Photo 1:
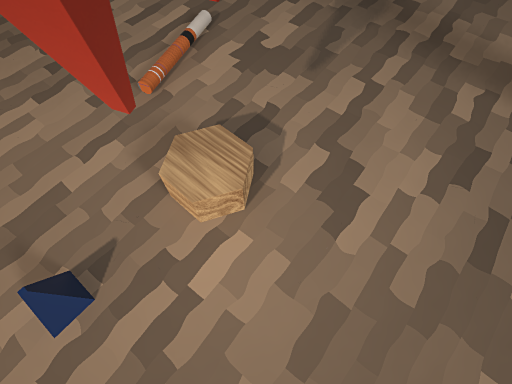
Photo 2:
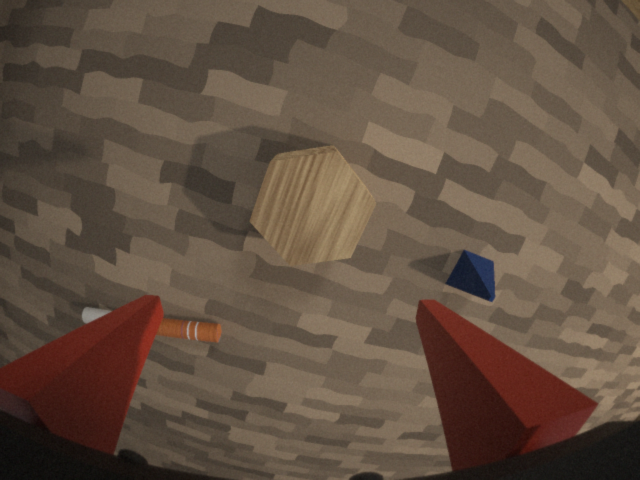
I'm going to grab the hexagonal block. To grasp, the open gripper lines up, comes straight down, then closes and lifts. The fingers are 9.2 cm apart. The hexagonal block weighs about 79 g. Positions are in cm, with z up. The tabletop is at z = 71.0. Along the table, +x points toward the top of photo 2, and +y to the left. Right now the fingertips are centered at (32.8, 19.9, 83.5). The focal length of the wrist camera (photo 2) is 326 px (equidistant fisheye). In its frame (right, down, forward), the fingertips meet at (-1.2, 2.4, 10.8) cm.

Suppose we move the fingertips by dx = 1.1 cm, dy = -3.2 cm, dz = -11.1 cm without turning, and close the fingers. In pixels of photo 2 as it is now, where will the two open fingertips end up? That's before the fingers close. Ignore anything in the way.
(277, 195) and (417, 197)

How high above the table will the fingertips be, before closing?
1.4 cm

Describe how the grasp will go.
A finger hits the hexagonal block on the way in.

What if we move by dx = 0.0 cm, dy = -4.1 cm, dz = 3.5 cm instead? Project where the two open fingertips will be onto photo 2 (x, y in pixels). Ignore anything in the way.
(254, 385) and (561, 359)

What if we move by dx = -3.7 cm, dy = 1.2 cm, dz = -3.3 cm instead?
(183, 328) and (365, 333)

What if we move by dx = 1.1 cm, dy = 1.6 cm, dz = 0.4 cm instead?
(112, 282) and (377, 290)

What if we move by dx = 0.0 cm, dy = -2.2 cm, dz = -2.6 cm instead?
(232, 272) and (448, 272)
